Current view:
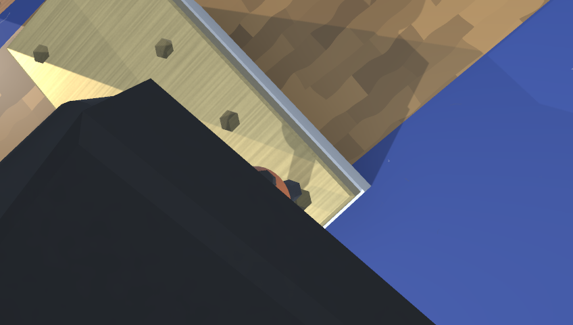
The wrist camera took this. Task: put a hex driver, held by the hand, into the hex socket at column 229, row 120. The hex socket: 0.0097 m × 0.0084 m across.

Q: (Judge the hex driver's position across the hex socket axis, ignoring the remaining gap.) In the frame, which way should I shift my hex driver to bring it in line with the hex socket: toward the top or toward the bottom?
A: top
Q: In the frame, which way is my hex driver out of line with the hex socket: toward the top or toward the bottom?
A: bottom
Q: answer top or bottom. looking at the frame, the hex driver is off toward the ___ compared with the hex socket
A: bottom
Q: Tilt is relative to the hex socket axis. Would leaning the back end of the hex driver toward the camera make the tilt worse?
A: No
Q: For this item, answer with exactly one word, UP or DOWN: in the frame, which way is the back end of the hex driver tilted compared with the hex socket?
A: DOWN
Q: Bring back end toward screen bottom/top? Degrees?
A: Toward screen top, 5°
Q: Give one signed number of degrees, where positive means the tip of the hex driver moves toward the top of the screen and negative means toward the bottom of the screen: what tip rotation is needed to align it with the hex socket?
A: -5
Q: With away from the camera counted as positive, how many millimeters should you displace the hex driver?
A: 31 mm
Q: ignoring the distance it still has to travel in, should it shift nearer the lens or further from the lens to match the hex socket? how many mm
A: further from the lens, 31 mm
